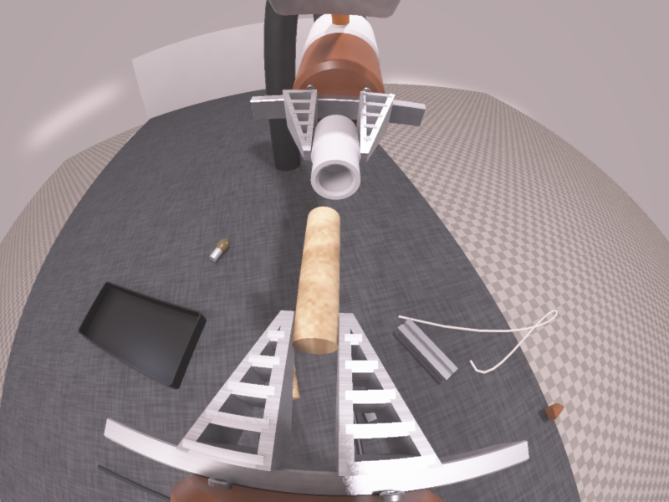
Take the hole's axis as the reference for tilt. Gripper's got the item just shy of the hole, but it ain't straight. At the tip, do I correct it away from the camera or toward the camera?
Toward
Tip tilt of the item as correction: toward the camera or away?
As correction, the tip should be tilted 2° toward the camera.
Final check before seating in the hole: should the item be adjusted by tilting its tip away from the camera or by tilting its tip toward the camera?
It should be adjusted by tilting its tip 2° toward the camera.
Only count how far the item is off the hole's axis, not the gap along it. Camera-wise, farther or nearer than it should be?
Farther
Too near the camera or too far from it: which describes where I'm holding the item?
Too far from it.
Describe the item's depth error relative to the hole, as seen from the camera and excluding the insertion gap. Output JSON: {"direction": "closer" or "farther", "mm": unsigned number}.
{"direction": "farther", "mm": 3.6}
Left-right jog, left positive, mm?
-4.4 mm
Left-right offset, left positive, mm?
4.4 mm
